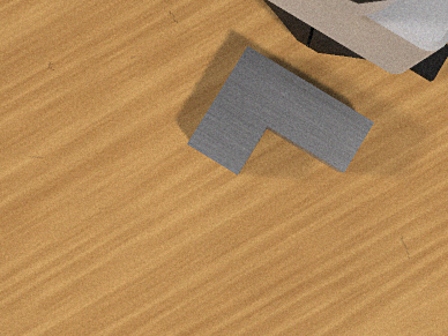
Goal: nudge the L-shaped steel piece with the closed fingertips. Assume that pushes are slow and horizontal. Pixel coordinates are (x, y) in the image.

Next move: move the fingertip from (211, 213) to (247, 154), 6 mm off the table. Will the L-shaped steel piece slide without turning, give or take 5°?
Yes
